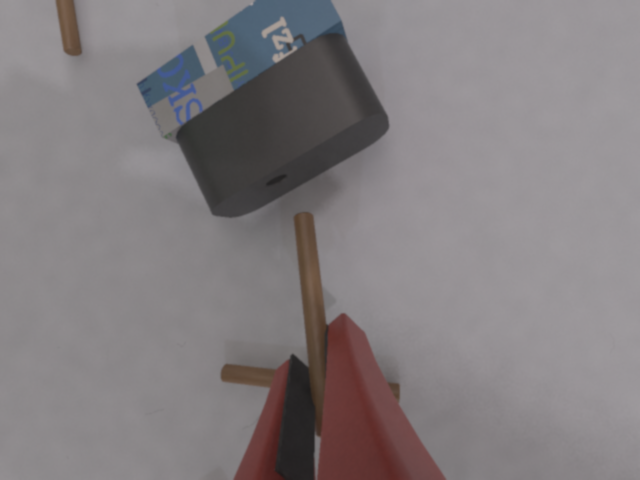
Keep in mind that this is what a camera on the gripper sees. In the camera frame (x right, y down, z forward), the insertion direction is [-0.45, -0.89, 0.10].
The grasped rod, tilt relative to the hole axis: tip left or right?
right
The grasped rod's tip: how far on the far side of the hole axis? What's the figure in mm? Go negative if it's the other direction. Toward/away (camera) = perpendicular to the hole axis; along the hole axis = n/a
4.0
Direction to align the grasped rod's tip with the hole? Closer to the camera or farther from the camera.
closer
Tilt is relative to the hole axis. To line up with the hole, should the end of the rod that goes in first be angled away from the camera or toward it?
toward
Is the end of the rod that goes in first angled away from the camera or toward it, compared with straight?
away
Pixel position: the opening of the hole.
[276, 180]
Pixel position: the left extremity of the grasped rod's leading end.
[294, 216]
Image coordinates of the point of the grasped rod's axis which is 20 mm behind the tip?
[311, 286]
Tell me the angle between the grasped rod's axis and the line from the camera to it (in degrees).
68
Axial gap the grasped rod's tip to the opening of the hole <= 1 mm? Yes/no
no
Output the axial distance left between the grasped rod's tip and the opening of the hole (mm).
11.0
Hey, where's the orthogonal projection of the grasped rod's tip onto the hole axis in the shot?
[294, 216]
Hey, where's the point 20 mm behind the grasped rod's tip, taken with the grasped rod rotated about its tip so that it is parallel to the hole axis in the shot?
[336, 280]
